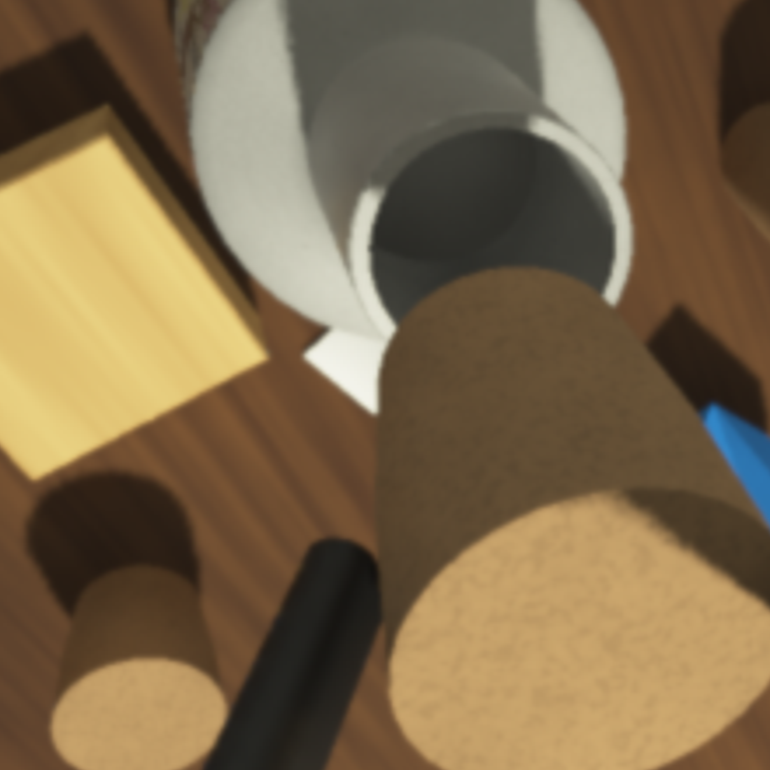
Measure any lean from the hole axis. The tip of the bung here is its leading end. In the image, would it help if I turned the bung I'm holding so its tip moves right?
No

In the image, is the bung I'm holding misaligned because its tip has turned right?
Yes

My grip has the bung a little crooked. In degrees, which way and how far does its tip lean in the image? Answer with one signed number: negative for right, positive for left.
-4°

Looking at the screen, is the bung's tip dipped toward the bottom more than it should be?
No

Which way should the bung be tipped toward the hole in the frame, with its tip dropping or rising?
dropping

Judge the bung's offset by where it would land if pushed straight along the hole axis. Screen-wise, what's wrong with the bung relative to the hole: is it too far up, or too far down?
It's too far down on the screen.

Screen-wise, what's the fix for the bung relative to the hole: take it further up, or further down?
Take it further up on the screen.

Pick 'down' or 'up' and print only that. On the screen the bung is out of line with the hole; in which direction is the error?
down

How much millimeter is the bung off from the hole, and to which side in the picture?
7.4 mm to the left

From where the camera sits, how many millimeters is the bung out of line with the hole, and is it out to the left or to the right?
7.4 mm, to the left

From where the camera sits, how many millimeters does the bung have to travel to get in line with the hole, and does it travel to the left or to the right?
7.4 mm, to the right
